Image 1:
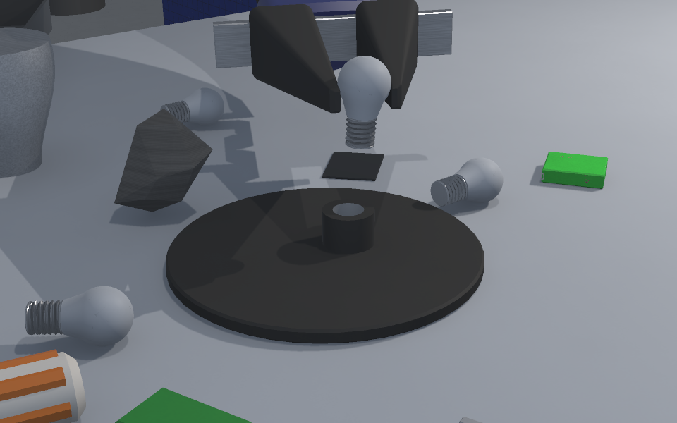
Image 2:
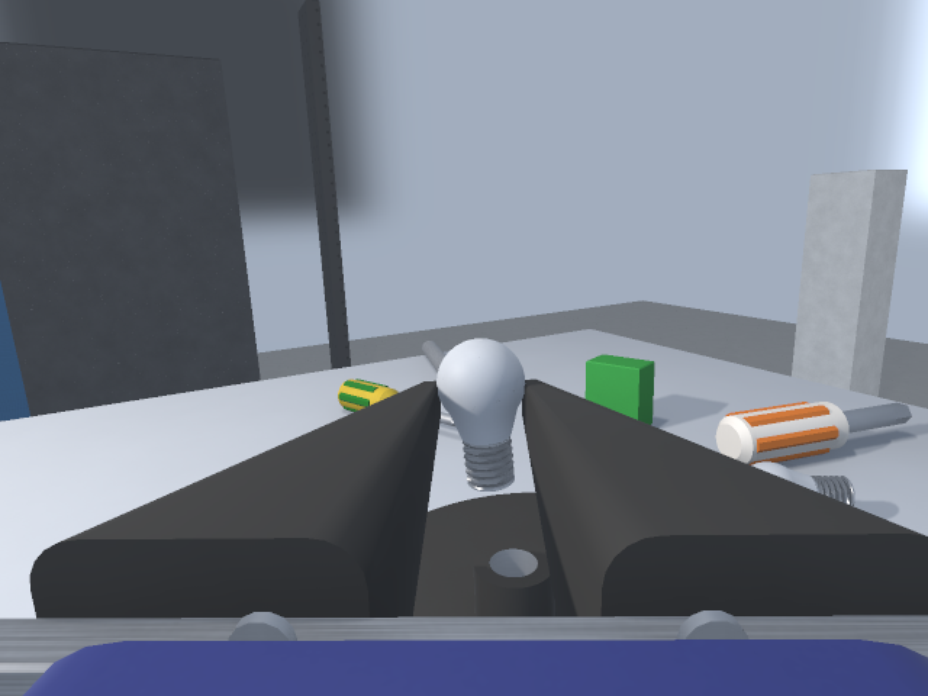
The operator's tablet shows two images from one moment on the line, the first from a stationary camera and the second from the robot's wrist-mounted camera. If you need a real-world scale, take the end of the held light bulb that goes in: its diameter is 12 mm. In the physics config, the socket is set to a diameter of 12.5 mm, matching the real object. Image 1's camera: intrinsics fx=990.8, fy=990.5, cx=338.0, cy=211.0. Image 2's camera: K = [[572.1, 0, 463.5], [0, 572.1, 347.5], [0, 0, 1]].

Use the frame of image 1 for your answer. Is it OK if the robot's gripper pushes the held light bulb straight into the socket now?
No. Swing the held light bulb's upper end 4° left, pivoting on its leading end. Shift the held light bulb 0.45 cm left and 0.53 cm toward the camera. Then push it straight in.
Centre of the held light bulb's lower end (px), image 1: (359,144)
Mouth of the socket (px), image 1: (348,209)
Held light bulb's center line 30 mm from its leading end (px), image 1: (365,70)
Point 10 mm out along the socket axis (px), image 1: (348,186)
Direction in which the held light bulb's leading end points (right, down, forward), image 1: [-0.06, 0.92, 0.40]
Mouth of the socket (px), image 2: (513,562)
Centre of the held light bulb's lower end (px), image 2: (491,481)
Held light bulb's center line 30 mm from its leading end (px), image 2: (478,362)
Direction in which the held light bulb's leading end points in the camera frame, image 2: [0.11, 0.97, 0.23]
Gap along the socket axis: 2.55 cm
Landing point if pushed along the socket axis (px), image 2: (494,573)
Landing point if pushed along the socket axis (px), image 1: (359,204)
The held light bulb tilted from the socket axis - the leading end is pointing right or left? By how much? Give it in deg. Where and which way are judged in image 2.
Right, 4°
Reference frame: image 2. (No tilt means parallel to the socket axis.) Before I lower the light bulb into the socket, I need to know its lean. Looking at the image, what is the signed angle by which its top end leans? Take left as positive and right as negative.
4°
